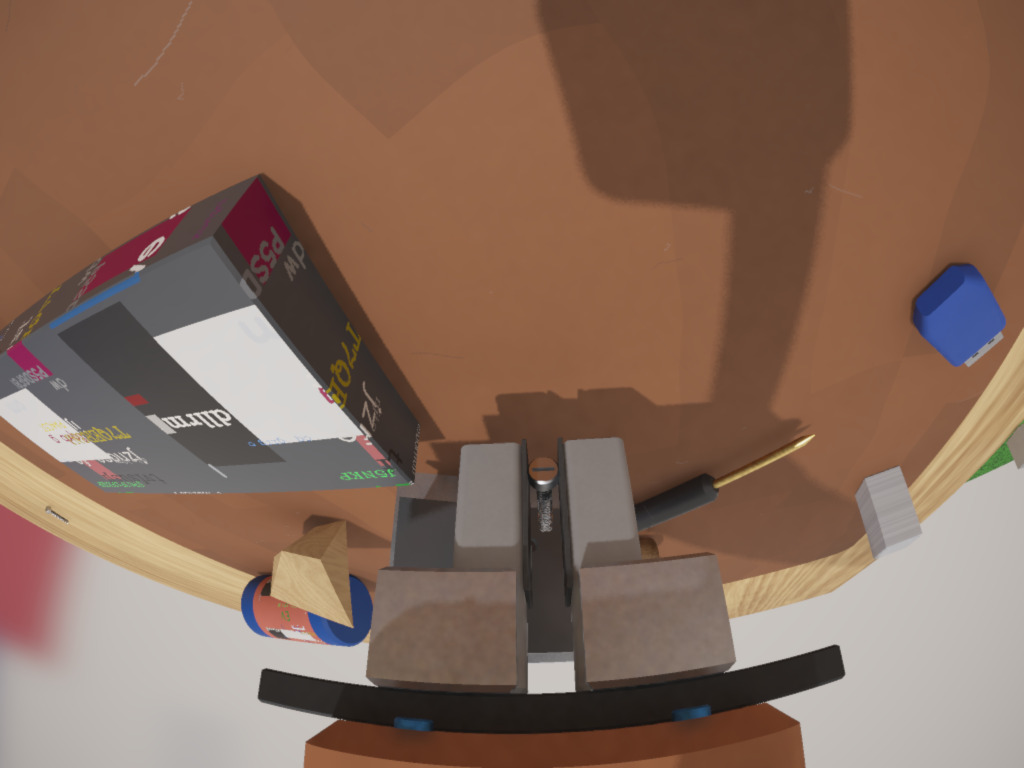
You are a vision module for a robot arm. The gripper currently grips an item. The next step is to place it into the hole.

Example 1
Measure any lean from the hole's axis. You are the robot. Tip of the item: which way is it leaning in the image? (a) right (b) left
a
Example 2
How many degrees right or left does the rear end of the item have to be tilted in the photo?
16.1° right.
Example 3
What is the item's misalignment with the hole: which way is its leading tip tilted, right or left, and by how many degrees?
Right, 16.1 degrees
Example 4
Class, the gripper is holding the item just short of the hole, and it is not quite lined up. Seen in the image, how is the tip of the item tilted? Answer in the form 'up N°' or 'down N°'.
down 5.7°
